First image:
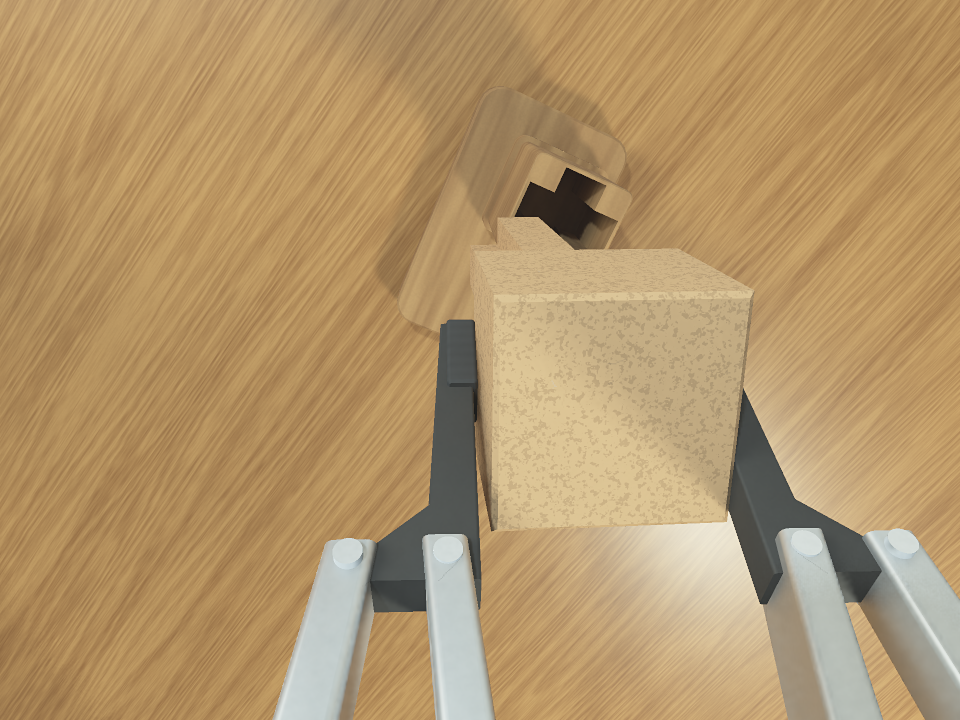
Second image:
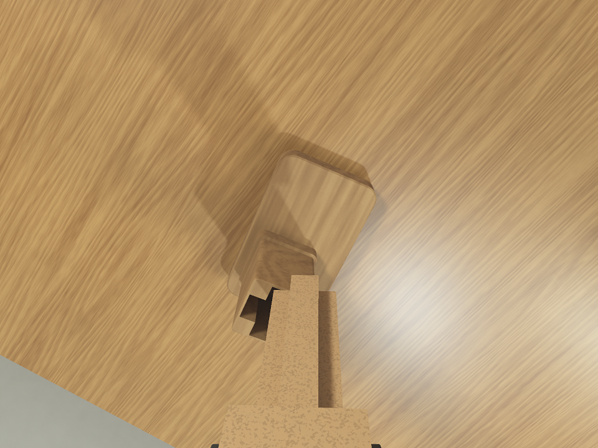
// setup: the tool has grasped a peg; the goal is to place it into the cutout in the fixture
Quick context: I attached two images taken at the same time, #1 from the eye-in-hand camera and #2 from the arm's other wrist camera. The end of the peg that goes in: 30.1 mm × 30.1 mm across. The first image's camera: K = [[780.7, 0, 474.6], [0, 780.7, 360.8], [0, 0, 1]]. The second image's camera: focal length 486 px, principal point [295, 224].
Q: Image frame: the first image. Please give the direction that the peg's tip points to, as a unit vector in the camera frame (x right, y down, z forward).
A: [-0.08, -0.32, 0.95]

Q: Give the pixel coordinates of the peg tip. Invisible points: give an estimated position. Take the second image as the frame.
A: [304, 300]

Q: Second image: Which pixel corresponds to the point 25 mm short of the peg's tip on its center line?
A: [303, 331]

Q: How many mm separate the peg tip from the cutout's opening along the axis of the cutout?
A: 5 mm

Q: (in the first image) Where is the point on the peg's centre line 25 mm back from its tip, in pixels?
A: [527, 280]

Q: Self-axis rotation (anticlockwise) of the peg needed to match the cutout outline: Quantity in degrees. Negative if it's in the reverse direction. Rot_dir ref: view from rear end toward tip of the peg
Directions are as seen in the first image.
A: -24

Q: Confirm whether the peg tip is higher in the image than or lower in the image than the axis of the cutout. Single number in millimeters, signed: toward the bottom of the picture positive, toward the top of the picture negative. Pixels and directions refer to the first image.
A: 12

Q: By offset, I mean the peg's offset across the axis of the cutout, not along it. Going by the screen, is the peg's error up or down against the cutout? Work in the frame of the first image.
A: The error is down on the screen.

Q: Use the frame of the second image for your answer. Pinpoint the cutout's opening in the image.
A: [273, 316]

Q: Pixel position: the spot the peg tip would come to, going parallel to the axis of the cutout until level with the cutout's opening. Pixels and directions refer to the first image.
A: [515, 260]

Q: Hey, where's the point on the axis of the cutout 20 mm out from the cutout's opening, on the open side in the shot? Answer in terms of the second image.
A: [271, 340]

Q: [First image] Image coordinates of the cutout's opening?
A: [564, 222]

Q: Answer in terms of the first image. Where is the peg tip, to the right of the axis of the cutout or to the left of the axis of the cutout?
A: left

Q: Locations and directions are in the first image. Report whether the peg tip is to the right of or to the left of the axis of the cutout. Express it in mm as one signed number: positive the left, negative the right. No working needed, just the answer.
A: 16

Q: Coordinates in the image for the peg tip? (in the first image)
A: [516, 263]

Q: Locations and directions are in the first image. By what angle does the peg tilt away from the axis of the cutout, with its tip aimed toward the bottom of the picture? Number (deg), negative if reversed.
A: 1

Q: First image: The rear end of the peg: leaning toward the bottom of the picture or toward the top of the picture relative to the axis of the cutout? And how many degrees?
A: 1° up

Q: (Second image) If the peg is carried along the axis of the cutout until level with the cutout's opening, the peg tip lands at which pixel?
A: [304, 295]

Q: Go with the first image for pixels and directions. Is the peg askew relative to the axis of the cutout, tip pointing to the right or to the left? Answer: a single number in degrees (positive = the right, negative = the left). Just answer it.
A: -2

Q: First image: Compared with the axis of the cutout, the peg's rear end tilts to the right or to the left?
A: right

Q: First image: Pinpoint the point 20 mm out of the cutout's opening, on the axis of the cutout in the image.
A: [575, 233]
